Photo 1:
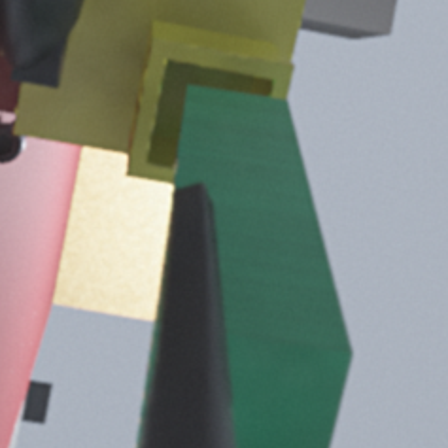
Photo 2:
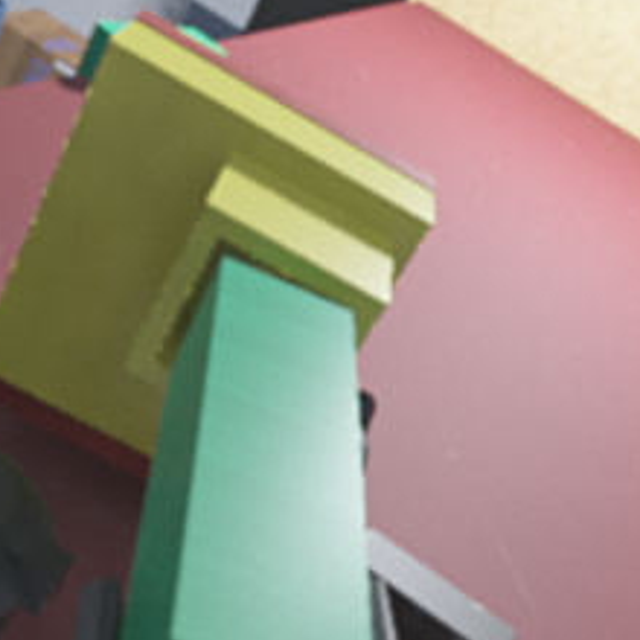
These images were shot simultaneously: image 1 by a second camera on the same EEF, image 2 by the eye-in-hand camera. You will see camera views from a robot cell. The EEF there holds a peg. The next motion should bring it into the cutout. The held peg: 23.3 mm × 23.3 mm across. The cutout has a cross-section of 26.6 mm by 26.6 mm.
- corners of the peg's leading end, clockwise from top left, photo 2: [223, 256], [352, 312], [290, 419], [169, 370]
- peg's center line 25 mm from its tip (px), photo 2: [253, 421]
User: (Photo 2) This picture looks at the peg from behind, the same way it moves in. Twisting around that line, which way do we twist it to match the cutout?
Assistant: Clockwise.
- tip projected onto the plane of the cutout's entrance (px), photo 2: [264, 320]
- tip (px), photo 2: [258, 341]
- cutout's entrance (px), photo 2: [250, 338]
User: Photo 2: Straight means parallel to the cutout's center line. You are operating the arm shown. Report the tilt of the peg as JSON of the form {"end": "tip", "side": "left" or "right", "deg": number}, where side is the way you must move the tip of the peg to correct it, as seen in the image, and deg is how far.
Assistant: {"end": "tip", "side": "right", "deg": 6}
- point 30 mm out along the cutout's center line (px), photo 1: [220, 159]
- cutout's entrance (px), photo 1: [209, 122]
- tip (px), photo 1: [229, 138]
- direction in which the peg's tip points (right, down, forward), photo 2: [0.07, -0.62, 0.78]
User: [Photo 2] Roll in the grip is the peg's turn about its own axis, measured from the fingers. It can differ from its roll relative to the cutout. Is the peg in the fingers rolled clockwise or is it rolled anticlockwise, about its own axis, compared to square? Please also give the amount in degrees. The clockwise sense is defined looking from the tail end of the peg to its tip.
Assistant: 25° clockwise
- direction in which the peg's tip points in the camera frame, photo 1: [0.06, -0.28, 0.96]
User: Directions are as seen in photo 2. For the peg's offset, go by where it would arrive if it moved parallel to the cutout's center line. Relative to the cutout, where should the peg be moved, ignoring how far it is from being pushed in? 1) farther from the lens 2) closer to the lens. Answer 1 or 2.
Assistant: 1
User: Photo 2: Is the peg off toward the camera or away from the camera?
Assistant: toward the camera
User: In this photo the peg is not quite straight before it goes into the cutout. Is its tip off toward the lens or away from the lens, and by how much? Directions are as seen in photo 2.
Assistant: Toward the lens, 5°
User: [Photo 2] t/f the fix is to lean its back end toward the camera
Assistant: true
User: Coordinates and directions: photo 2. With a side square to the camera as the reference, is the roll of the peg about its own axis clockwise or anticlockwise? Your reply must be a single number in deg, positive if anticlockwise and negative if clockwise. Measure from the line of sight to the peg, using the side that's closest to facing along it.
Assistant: -21
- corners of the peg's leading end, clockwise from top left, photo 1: [187, 84], [288, 99], [270, 191], [173, 176]
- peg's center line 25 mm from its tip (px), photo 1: [231, 185]
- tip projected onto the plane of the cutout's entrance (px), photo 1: [225, 127]
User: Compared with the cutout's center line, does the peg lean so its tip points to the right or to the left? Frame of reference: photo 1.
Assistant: right
